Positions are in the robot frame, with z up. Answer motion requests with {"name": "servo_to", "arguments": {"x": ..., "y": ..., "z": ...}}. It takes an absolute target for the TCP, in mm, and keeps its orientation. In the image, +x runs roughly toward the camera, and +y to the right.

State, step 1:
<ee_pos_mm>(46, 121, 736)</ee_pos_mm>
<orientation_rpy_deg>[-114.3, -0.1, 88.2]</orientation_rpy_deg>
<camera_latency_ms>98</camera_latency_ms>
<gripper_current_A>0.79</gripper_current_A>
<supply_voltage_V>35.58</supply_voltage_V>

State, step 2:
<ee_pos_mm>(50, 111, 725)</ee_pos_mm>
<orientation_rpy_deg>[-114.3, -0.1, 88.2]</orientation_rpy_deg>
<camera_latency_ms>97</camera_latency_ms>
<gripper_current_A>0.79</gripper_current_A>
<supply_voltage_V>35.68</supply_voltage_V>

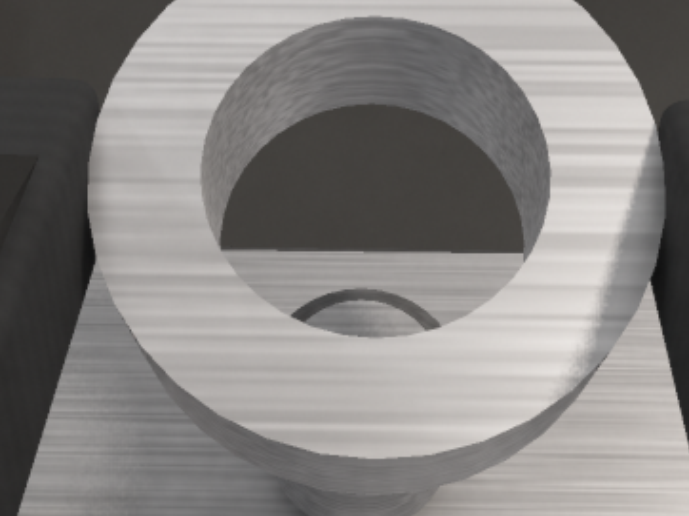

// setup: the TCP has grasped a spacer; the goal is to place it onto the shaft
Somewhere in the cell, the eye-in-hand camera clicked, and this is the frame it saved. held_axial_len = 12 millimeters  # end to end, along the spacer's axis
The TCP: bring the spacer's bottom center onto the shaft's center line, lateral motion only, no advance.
{"name": "servo_to", "arguments": {"x": 50, "y": 111, "z": 725}}

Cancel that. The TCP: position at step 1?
(46, 121, 736)
